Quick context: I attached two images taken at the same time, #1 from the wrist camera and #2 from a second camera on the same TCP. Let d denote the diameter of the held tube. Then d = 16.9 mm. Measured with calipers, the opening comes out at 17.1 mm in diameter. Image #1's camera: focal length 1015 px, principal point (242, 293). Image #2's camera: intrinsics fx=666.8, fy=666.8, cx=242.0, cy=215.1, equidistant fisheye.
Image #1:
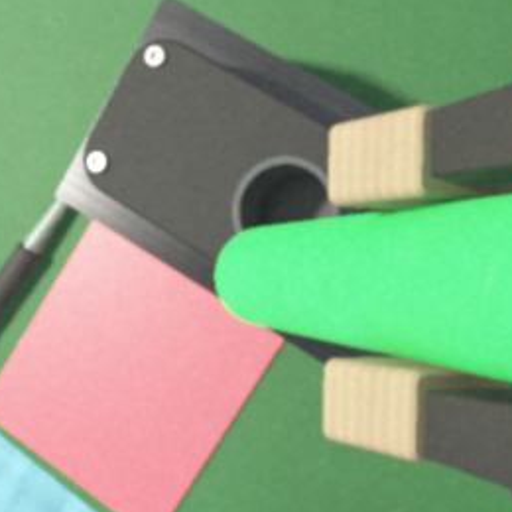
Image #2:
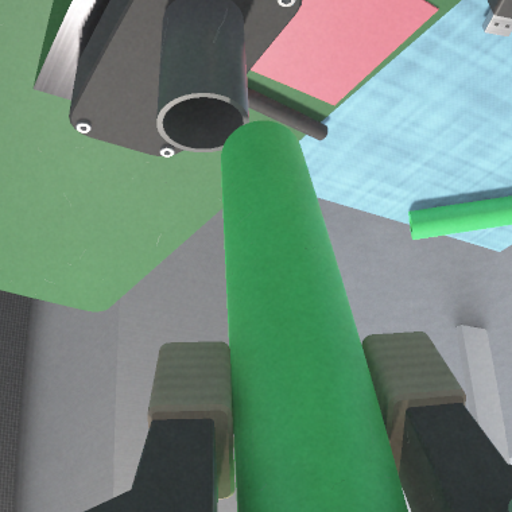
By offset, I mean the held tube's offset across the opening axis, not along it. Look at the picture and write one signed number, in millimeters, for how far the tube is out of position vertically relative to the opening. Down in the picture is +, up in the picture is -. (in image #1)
+12 mm

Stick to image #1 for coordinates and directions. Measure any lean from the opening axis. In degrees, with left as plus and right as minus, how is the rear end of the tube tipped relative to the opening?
-29°

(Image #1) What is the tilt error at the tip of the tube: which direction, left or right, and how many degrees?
Left, 29°

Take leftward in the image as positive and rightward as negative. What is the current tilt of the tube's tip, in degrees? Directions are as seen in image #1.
29°

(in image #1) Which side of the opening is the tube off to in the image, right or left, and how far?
Left, 2 mm

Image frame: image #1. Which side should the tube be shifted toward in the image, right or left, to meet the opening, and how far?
Right, 2 mm
